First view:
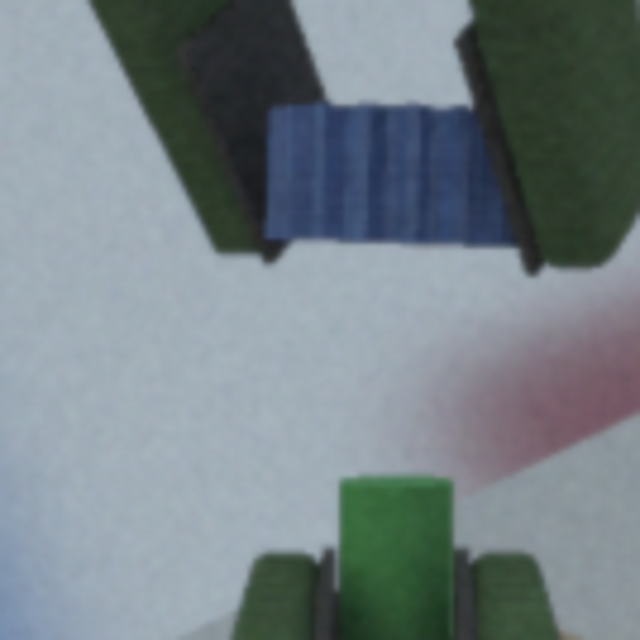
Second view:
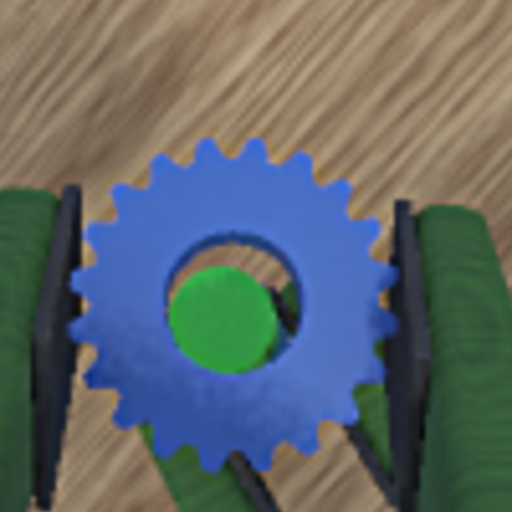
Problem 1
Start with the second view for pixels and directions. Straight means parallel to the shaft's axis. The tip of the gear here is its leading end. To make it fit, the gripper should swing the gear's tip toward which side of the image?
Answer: Right

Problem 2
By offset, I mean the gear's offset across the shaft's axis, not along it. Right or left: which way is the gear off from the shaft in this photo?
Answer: It's off to the right.

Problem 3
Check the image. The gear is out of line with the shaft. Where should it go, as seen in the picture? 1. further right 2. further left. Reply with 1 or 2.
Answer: 2
